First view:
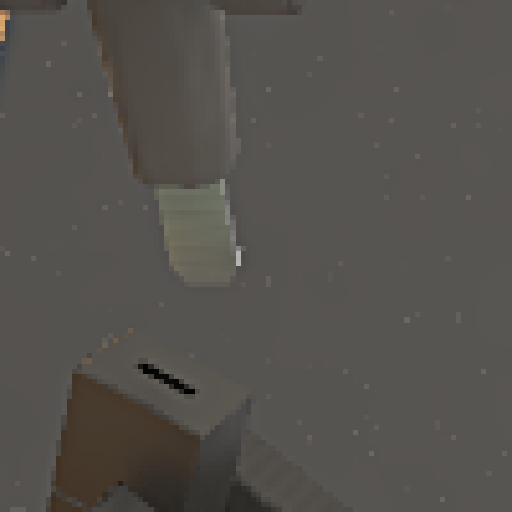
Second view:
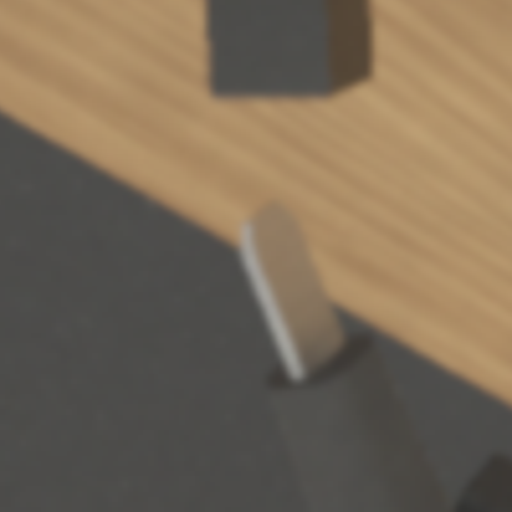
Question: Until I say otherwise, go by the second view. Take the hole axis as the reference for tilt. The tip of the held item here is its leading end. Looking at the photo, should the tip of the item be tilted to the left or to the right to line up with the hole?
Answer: To the right.

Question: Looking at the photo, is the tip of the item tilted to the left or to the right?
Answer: To the left.

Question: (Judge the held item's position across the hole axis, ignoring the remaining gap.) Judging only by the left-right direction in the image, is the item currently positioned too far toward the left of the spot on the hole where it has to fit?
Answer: Yes

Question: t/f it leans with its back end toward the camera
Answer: false
